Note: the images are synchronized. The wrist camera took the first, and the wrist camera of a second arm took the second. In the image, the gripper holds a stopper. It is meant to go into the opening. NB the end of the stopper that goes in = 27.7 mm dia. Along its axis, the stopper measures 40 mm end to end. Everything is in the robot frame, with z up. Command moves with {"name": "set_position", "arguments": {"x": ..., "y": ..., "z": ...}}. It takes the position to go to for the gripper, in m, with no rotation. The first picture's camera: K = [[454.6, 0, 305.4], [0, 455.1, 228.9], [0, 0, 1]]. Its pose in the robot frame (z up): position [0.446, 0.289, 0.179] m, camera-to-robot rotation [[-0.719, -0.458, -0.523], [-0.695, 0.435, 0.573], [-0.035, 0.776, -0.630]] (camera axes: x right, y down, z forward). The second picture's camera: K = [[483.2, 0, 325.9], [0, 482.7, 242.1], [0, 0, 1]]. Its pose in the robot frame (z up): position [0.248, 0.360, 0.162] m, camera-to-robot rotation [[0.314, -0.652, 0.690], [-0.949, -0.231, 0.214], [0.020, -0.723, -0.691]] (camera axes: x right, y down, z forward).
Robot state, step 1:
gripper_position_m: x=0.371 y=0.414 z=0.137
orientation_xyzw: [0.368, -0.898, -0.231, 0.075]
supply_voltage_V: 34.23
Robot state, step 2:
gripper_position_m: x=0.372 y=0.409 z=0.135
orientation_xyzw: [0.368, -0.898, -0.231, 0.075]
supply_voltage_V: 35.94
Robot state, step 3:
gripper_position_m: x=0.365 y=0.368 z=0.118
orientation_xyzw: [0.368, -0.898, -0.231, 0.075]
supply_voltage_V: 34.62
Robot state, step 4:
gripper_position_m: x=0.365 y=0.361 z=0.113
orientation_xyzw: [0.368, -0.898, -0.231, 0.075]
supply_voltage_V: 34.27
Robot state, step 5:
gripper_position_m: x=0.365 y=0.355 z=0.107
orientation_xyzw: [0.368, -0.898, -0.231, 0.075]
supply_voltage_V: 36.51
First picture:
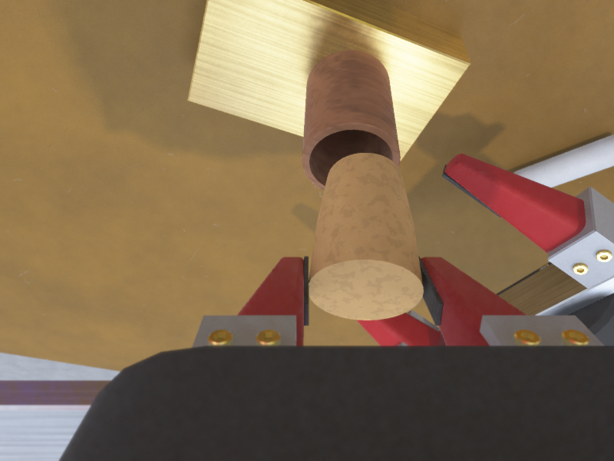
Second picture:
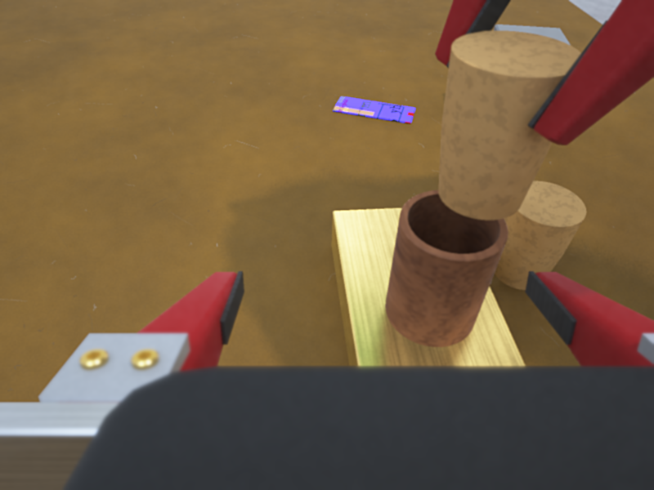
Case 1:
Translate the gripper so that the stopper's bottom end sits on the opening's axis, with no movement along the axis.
{"name": "set_position", "arguments": {"x": 0.365, "y": 0.360, "z": 0.107}}

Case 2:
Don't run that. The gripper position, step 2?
x=0.372 y=0.409 z=0.135

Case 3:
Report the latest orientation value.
[0.368, -0.898, -0.231, 0.075]
